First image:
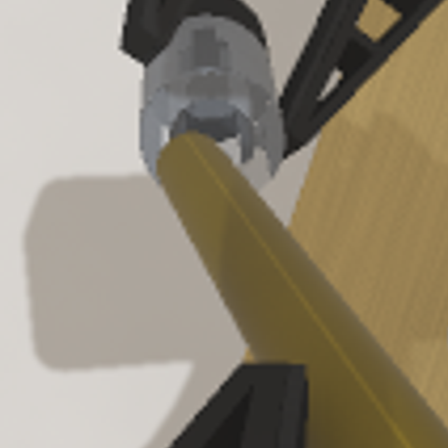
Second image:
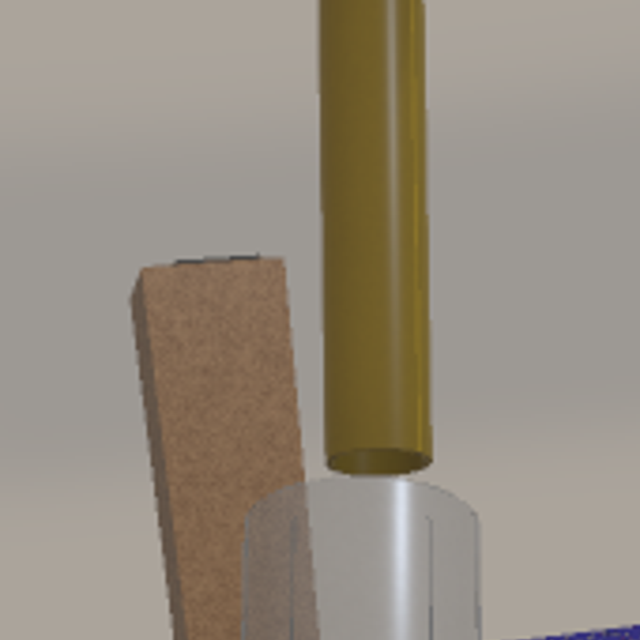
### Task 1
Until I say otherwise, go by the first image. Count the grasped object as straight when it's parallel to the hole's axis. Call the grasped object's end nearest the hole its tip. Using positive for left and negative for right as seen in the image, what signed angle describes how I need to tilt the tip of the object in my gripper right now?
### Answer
-7.5°
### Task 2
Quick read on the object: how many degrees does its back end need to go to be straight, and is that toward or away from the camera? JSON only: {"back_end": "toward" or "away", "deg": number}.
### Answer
{"back_end": "away", "deg": 8.2}
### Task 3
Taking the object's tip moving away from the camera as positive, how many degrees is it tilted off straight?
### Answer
8.2°
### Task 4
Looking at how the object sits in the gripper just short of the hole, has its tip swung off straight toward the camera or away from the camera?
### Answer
Its tip has swung 8.2° away from the camera.
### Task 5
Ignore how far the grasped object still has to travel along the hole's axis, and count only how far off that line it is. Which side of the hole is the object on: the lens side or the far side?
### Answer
the far side
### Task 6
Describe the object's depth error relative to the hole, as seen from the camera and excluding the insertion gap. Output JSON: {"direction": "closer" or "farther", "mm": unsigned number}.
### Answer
{"direction": "farther", "mm": 1}
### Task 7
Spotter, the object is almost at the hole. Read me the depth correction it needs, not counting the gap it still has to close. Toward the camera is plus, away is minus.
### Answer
+1 mm
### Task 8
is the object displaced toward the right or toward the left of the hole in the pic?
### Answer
toward the left
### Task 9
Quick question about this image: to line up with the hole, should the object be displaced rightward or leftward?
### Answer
It should be displaced rightward.
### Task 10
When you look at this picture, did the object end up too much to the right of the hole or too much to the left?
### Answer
left
